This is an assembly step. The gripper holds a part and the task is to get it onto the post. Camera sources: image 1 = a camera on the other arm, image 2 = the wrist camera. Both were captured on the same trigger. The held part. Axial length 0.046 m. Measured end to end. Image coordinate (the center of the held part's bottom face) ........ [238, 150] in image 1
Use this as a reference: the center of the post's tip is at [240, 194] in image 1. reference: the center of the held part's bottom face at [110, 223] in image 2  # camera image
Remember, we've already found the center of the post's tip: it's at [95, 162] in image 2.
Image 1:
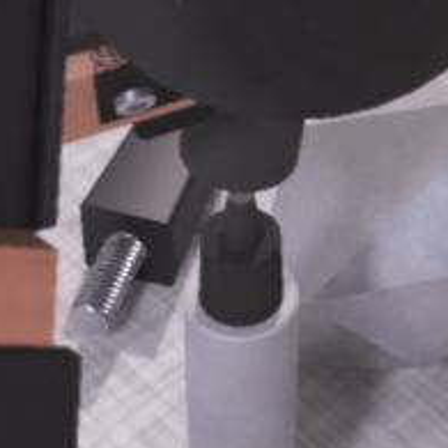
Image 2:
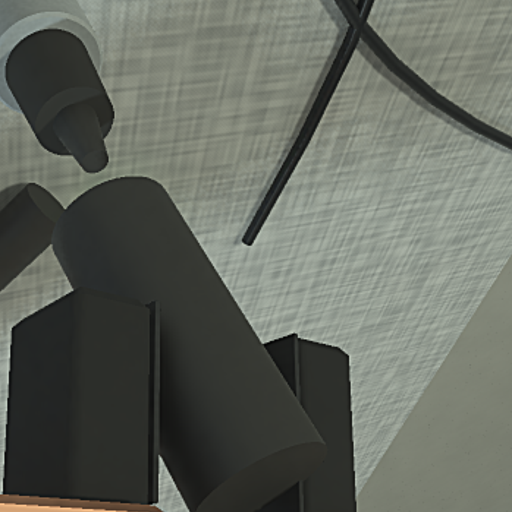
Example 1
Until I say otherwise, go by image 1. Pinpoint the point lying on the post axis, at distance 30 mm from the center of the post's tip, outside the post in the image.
[240, 57]
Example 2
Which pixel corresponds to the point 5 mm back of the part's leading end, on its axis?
[242, 128]
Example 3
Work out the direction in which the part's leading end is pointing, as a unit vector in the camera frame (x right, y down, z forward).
[-0.18, 0.77, 0.62]
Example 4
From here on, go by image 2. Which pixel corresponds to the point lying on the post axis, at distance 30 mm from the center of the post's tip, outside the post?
[166, 302]
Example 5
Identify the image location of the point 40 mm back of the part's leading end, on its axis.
[237, 444]
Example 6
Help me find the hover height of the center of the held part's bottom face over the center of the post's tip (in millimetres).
12 mm
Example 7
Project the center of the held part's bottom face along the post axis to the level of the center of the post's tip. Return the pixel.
[84, 170]
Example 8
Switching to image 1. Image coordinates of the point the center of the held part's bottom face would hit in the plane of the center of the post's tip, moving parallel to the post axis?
[239, 203]
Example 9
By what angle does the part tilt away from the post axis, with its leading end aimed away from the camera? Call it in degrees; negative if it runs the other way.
0
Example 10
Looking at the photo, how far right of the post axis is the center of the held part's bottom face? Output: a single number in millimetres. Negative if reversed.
0
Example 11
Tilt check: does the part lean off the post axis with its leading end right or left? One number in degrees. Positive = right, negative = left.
-6
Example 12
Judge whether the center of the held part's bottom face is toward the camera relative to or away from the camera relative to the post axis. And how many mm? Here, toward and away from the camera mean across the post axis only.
toward, 2 mm
